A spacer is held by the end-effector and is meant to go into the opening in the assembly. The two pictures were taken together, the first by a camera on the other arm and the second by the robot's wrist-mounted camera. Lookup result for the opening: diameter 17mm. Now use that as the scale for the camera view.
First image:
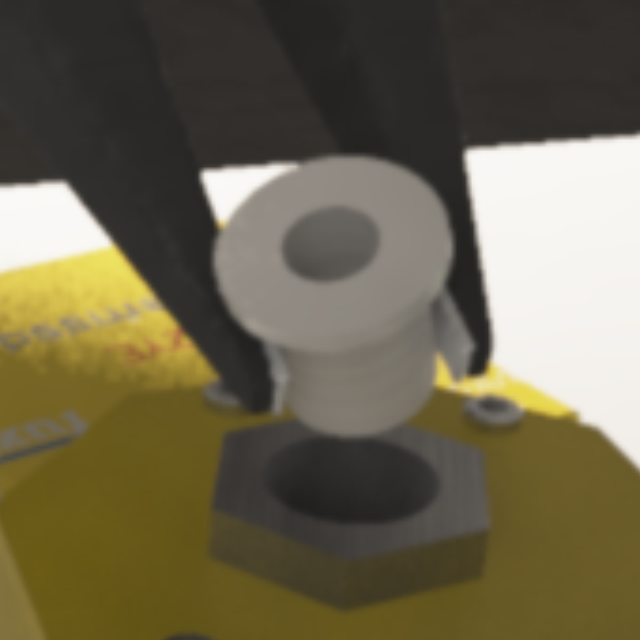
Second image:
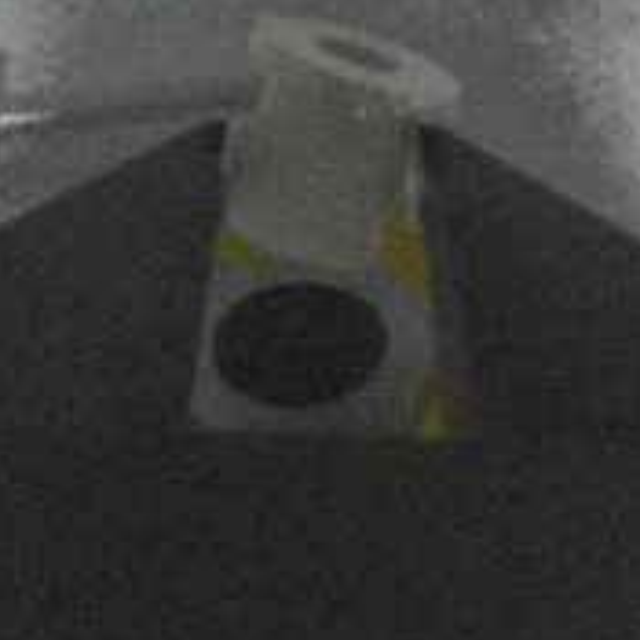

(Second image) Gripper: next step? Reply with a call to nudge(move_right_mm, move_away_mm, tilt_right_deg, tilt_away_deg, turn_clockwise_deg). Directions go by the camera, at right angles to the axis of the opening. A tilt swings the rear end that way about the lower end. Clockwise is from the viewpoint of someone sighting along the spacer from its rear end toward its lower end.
nudge(-0.7, -1.3, -21, -20, 0)

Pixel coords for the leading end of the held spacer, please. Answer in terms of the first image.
[358, 370]

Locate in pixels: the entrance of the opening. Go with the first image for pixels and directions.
[351, 478]

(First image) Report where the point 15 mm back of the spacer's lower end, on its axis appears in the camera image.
[335, 265]

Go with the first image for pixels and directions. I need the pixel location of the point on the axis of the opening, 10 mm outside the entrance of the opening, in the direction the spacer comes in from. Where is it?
[358, 385]

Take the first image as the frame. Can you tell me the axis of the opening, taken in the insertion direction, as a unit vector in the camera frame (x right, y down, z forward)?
[-0.03, 0.87, 0.50]

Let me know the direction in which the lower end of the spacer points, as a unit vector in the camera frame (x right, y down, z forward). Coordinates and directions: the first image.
[0.21, 0.56, 0.80]

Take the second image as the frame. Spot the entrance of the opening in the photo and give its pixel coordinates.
[298, 342]

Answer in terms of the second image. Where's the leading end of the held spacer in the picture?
[299, 233]

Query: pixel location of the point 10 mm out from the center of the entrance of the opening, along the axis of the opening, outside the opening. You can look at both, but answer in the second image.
[293, 261]

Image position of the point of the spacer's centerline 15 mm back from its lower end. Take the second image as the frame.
[348, 83]

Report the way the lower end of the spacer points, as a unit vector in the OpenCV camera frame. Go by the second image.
[-0.30, 0.95, 0.12]

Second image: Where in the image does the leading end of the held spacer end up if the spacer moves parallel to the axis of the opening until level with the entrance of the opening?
[305, 332]

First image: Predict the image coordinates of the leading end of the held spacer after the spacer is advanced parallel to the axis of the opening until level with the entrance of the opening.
[349, 485]

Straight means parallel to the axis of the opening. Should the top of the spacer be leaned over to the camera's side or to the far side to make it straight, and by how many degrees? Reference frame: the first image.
To the far side, 26.9 degrees.

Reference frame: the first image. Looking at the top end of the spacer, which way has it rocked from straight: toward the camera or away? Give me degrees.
Toward the camera, 26.9°
